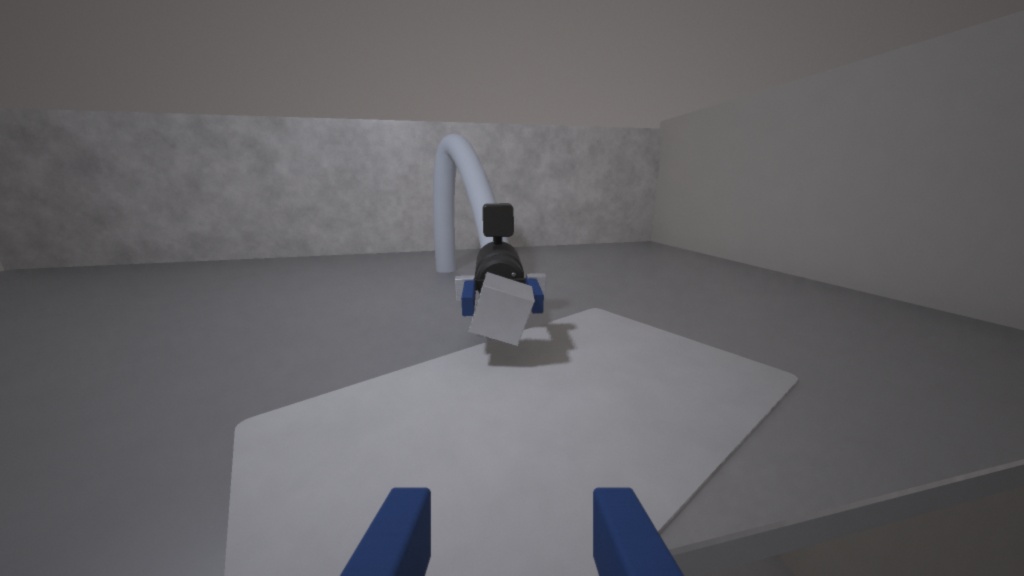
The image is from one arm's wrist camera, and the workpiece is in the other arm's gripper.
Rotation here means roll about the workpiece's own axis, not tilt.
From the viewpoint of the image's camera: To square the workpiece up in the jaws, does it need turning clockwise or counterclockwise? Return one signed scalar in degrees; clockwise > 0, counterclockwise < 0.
-19.0

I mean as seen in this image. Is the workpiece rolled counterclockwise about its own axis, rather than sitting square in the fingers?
no

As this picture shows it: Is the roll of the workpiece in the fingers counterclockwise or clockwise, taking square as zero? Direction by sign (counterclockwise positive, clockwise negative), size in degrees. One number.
-19.0
